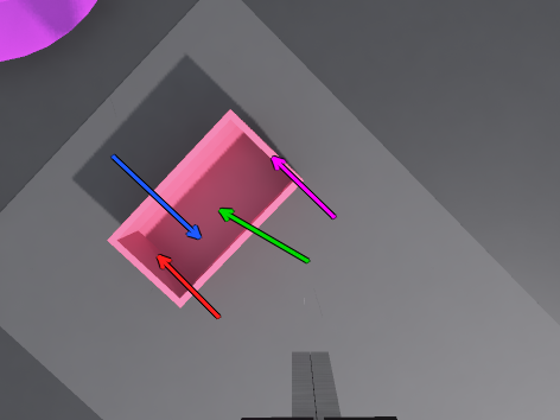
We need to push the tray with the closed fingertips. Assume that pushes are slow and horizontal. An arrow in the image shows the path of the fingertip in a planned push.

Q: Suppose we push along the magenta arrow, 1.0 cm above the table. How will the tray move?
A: It slides, and turns counterclockwise by about 25° (seen from above).
